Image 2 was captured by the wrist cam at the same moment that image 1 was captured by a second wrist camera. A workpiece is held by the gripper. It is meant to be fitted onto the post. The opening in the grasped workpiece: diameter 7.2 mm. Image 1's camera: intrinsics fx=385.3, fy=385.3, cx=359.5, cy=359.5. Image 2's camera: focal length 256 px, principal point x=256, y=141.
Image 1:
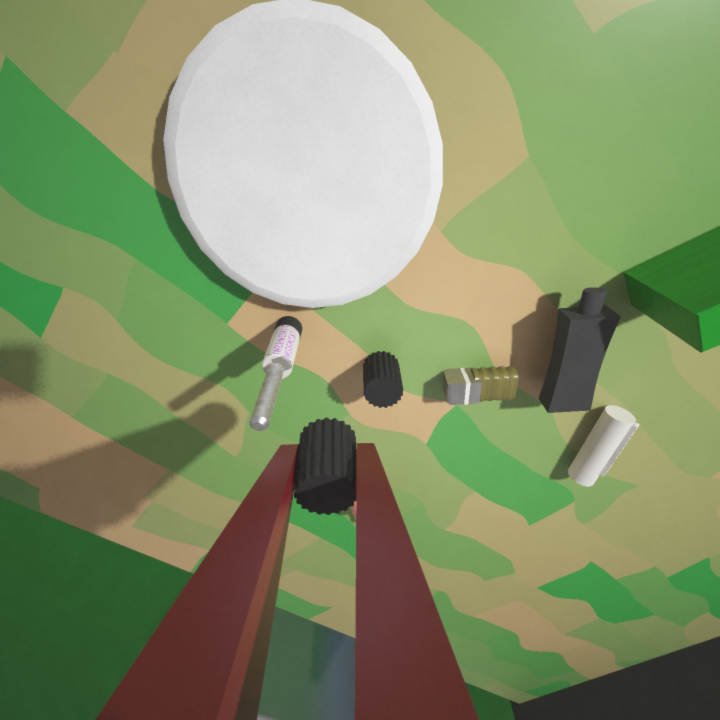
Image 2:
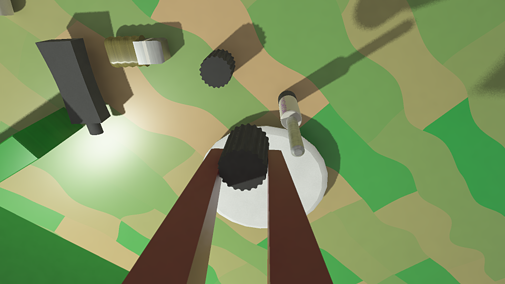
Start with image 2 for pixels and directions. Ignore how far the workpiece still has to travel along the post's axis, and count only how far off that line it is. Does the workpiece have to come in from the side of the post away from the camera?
No
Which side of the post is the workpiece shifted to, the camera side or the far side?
The camera side, 8 mm.
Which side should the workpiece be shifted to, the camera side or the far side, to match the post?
The far side, 8 mm.
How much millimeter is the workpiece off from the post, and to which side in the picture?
24 mm to the left
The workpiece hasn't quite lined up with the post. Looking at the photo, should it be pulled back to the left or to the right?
It should be pulled back to the right.
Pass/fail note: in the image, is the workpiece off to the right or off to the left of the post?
Off to the left
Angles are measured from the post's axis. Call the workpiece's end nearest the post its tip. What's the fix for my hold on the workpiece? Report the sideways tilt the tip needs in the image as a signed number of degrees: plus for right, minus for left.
-3°
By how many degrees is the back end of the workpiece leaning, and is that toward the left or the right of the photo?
3°, toward the left.
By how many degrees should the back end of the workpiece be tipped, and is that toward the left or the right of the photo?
3°, toward the right.
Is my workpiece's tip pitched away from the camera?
Yes.
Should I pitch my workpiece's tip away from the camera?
No.
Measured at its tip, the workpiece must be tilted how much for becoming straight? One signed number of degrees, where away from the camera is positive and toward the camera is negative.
-2°
